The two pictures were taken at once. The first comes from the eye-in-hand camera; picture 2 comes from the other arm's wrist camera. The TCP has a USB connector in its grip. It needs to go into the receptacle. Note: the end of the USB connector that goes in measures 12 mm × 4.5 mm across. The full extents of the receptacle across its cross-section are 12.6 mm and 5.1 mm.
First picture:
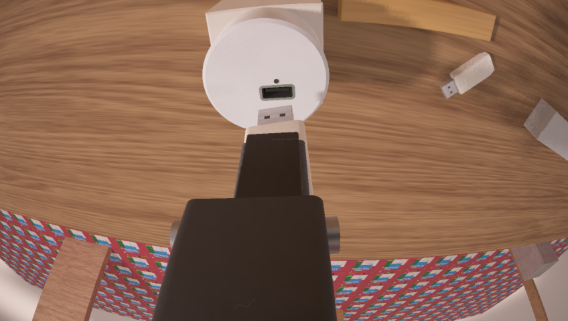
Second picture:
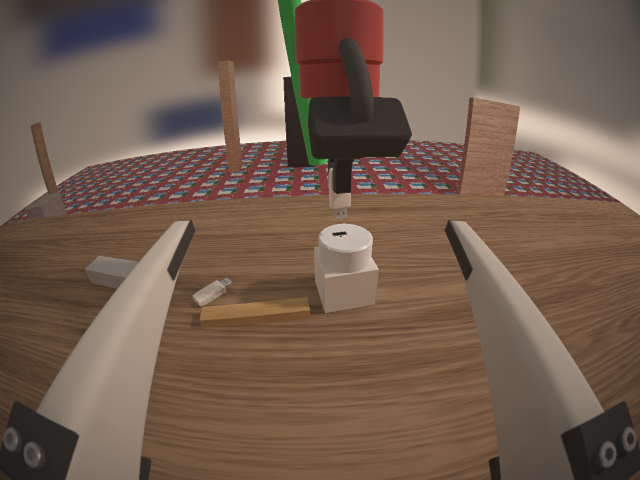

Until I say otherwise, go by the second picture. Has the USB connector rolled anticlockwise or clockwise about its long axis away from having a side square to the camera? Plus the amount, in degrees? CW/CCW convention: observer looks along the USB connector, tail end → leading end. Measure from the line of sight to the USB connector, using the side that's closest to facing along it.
Hard to tell from this view: probably between 2 degrees anticlockwise and 39 degrees anticlockwise. I'd look again from closer, or from another side.

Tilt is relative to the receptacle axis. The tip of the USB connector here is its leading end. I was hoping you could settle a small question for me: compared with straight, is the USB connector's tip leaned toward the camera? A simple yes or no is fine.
Yes

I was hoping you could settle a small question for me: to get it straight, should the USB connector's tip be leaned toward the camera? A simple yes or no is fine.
No

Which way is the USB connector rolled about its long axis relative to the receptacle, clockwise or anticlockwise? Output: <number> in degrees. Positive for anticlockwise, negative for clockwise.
6

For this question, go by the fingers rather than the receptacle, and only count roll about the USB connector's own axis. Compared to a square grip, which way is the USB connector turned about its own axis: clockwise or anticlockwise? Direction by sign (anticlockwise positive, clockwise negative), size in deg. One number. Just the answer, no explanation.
6

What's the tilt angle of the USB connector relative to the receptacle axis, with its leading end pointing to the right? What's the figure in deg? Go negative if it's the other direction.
2

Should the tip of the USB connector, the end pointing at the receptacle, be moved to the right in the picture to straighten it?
No

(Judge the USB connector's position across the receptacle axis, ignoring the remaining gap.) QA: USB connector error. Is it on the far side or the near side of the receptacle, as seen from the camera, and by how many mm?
Near side, 1 mm

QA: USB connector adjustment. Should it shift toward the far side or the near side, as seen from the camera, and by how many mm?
Far side, 1 mm

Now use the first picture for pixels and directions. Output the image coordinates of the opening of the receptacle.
(277, 92)

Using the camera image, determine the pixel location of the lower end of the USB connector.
(275, 112)

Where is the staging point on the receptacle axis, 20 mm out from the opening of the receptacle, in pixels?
(276, 118)

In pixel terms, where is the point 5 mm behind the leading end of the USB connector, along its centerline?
(276, 120)

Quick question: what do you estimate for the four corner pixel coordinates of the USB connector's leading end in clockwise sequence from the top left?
(258, 109), (291, 104), (293, 114), (260, 119)

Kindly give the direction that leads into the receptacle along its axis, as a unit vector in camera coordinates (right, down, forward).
[0.00, -0.67, 0.75]

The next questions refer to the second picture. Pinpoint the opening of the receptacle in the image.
(339, 233)

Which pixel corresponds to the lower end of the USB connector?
(340, 218)

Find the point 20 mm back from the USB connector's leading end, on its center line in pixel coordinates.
(339, 198)

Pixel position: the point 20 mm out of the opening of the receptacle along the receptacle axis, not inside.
(339, 215)

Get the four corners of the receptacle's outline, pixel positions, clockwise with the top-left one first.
(332, 233), (345, 231), (346, 234), (333, 235)

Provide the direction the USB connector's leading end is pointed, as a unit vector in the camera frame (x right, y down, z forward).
[0.05, 0.87, 0.49]

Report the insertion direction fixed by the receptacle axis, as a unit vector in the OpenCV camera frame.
[0.02, 0.85, 0.52]

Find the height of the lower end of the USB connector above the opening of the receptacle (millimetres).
18 mm

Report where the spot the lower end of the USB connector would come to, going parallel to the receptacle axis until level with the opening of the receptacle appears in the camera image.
(339, 234)

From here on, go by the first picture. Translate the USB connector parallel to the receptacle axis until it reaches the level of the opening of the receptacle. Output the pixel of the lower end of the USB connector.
(277, 89)

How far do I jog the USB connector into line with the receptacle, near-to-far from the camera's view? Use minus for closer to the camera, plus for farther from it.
+2 mm
